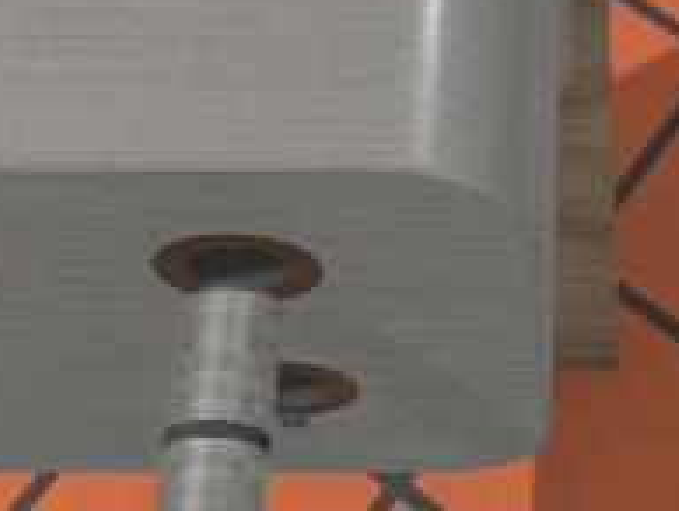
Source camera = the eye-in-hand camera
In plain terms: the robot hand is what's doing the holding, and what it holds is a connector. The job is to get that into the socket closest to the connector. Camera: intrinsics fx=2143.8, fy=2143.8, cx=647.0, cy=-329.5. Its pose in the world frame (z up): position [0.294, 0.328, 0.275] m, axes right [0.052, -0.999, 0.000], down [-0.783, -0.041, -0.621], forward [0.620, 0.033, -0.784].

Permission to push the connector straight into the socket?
Yes. It's lined up and straight, so guide it straight in.
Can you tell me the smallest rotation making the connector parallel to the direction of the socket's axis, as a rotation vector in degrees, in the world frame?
[0, 0, 0]
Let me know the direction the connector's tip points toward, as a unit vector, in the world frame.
[1.00, 0.05, 0.00]
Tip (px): (235, 294)
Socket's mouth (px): (238, 268)
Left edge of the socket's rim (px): (185, 264)
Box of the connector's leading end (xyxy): [200, 280, 271, 307]
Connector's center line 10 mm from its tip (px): (215, 454)
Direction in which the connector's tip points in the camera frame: [0.00, -0.78, 0.62]
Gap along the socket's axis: 1.7 mm
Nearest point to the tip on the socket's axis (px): (235, 293)
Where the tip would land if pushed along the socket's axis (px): (239, 269)
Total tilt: 0.1 degrees
